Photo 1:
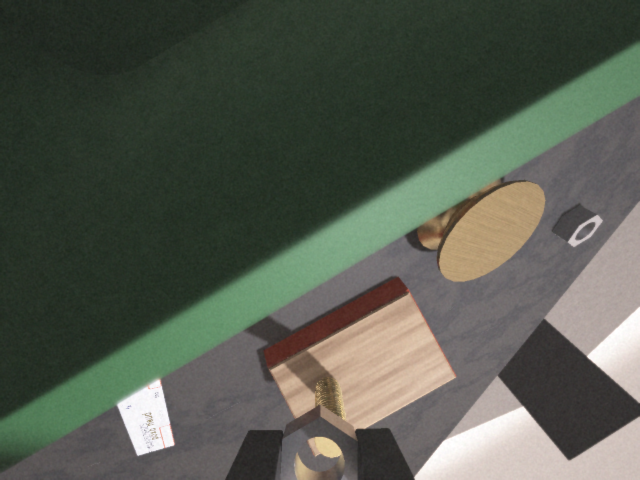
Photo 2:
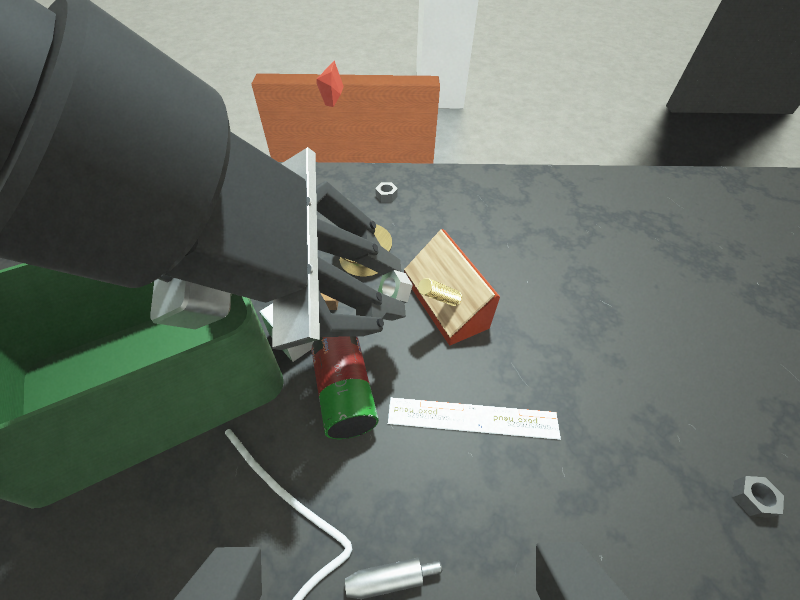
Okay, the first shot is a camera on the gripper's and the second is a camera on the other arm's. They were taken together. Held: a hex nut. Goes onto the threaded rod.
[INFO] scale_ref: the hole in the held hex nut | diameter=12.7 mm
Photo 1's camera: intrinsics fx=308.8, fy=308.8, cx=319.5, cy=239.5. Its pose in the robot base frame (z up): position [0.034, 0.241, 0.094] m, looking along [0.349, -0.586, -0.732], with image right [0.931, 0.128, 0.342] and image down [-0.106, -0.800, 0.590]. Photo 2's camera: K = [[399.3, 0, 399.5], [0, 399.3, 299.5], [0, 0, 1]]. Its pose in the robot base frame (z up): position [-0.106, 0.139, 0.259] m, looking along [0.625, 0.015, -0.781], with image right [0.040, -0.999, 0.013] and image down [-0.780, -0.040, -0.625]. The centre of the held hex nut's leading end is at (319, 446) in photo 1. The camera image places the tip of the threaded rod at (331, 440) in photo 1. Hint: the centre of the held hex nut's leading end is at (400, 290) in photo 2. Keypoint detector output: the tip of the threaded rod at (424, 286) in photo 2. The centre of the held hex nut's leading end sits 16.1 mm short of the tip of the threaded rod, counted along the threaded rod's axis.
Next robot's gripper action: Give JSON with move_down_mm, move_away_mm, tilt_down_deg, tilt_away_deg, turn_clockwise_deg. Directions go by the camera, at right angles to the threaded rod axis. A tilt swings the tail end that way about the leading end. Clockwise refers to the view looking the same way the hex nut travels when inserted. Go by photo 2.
{"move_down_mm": -7.8, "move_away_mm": -4.3, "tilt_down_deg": -5, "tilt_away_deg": -8, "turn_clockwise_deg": 0}
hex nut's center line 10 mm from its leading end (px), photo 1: (319, 464)
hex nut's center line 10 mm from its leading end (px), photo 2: (389, 287)
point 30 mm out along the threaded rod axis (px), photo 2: (396, 274)
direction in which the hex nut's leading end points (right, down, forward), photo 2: [0.74, 0.15, 0.65]
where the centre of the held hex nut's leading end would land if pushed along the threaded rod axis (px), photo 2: (415, 295)
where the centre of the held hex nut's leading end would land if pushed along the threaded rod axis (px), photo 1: (319, 416)
